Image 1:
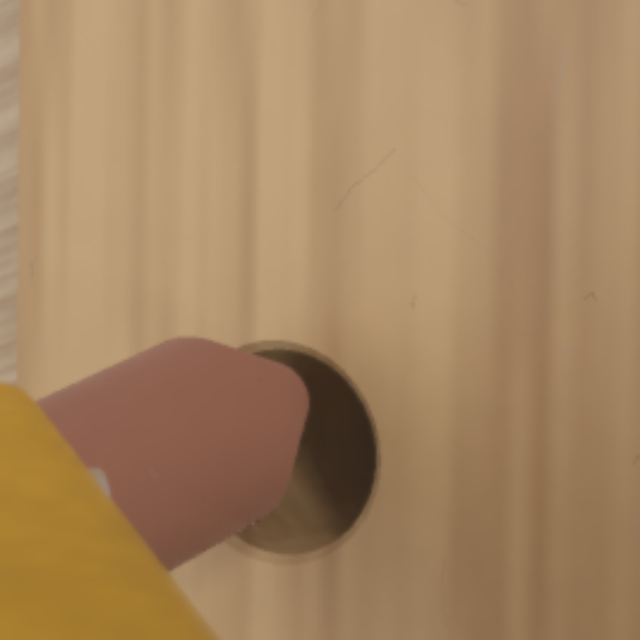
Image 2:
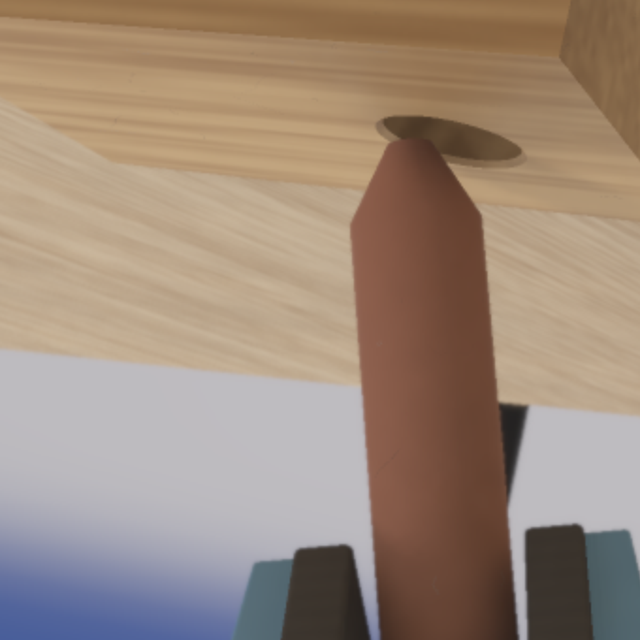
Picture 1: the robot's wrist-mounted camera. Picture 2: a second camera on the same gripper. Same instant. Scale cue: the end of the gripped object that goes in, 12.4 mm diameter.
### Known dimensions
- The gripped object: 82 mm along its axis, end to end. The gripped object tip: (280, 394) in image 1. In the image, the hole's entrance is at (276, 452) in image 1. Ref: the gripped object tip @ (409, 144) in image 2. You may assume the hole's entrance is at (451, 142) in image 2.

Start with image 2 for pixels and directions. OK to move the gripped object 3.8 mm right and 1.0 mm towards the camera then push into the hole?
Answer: Not yet. Tilt the gripped object's rear end 17° left, pivoting on its tip. Then make that move, and push it straight in.
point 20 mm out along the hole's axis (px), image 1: (97, 478)
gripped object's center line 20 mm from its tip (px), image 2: (426, 354)
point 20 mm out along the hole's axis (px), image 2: (405, 349)
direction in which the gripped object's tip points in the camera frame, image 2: [-0.09, -0.98, 0.19]
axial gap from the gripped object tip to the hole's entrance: 0.8 mm
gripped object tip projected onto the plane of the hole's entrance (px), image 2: (411, 136)
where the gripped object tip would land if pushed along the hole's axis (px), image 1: (286, 394)

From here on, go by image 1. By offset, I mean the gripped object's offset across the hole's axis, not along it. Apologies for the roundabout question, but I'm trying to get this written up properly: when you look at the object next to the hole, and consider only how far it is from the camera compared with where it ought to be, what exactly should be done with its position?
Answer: Move it farther from the camera
